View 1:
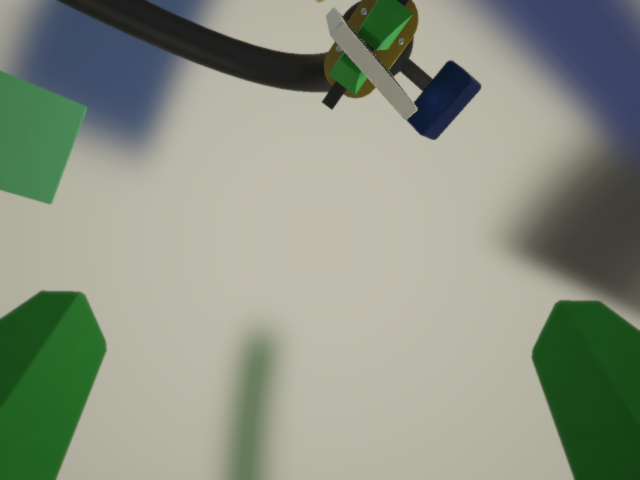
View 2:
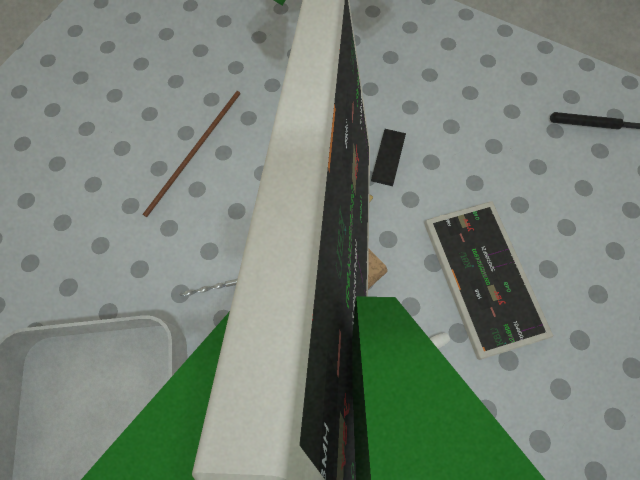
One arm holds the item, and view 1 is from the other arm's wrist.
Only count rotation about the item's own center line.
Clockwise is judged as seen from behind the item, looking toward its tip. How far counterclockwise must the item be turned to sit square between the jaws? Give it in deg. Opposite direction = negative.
-12
